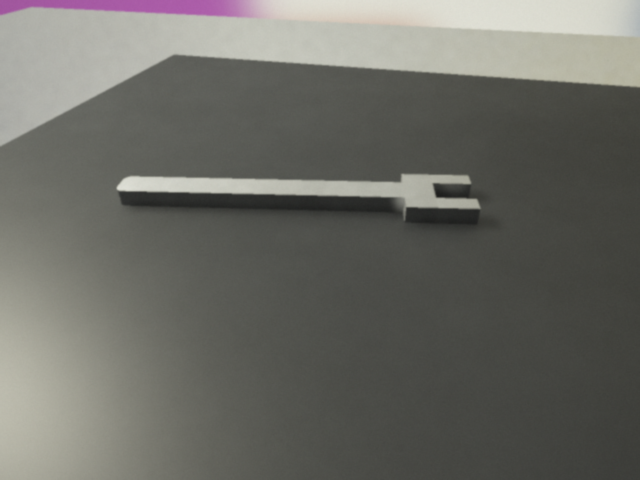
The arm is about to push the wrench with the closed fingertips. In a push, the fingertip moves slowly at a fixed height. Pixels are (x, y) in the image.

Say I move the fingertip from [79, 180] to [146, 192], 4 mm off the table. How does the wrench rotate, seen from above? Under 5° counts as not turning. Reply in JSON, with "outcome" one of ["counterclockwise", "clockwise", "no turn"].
{"outcome": "no turn"}
